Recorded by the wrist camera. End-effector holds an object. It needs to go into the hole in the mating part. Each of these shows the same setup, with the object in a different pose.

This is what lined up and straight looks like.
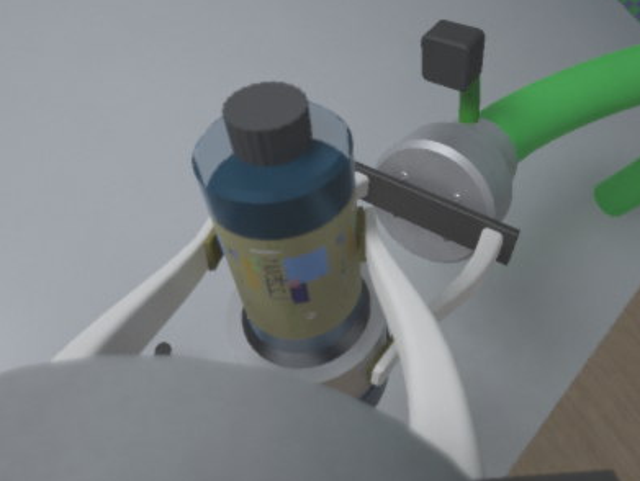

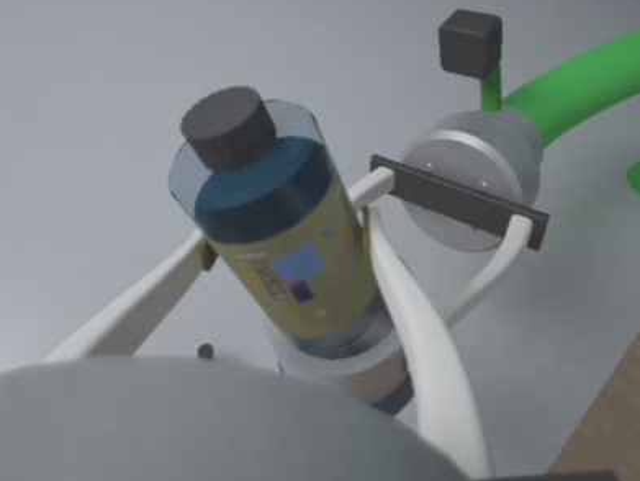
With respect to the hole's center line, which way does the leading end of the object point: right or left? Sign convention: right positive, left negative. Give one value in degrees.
8
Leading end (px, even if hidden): (331, 299)
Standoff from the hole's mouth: 6 mm
